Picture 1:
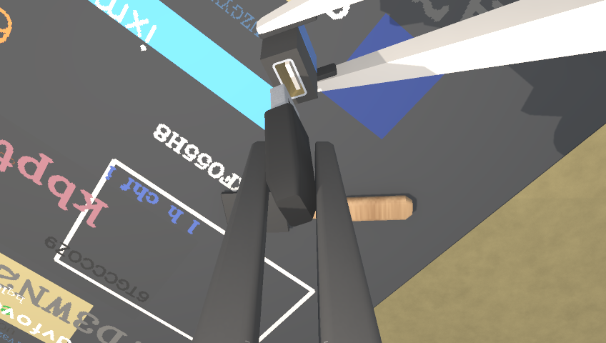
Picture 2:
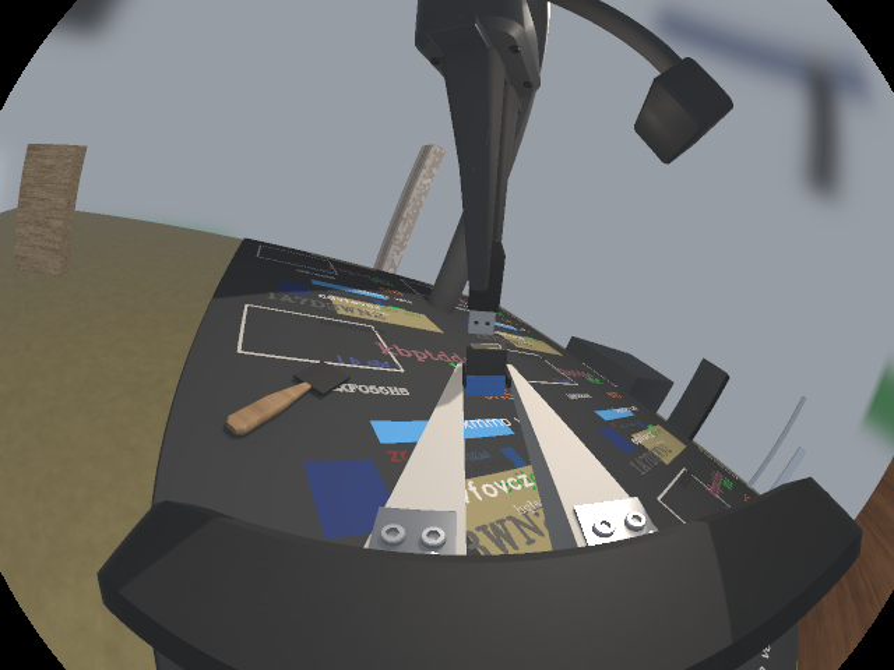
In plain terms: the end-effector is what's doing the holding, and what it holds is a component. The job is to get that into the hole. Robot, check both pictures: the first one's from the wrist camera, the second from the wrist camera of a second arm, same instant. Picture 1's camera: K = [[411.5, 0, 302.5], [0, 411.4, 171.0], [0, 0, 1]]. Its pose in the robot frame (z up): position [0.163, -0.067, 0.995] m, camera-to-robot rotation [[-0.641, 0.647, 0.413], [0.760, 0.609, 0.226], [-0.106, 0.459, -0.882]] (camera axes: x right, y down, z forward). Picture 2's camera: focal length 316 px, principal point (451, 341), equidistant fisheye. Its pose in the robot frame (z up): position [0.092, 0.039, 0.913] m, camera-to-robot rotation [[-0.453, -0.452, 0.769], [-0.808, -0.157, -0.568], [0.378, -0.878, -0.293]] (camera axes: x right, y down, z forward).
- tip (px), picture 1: (285, 101)
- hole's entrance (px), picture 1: (290, 79)
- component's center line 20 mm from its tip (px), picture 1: (288, 143)
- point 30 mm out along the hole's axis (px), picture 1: (287, 150)
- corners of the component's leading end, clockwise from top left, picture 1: (269, 88), (283, 82), (299, 114), (286, 119)
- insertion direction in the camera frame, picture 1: [0.00, -0.75, 0.67]
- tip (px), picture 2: (480, 332)
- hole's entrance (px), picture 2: (486, 346)
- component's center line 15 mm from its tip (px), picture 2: (483, 302)
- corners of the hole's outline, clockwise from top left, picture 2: (472, 344), (498, 344), (500, 348), (473, 347)
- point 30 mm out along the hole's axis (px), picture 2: (488, 283)
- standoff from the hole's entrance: 5.8 mm
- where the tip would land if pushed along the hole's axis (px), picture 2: (479, 344)
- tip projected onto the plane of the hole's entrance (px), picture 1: (285, 89)
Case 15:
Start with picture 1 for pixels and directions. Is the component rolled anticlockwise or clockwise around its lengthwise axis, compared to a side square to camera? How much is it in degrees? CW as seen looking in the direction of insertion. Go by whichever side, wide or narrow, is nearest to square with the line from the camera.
19.0 deg anticlockwise
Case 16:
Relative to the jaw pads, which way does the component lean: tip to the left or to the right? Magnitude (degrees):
4.7 deg left
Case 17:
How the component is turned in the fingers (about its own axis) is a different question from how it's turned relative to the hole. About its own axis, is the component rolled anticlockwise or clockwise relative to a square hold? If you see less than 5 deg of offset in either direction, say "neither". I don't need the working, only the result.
anticlockwise
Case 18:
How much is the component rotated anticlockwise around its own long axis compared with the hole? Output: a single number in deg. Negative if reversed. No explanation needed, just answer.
1.3
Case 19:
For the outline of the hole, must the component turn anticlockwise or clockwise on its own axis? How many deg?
1.3 deg clockwise
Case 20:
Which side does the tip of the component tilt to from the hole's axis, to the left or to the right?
left
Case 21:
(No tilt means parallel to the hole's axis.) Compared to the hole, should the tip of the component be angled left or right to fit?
Right.
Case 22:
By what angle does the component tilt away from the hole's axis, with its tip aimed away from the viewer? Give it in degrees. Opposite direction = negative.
6.1
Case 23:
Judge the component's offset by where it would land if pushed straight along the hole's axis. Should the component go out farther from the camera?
No
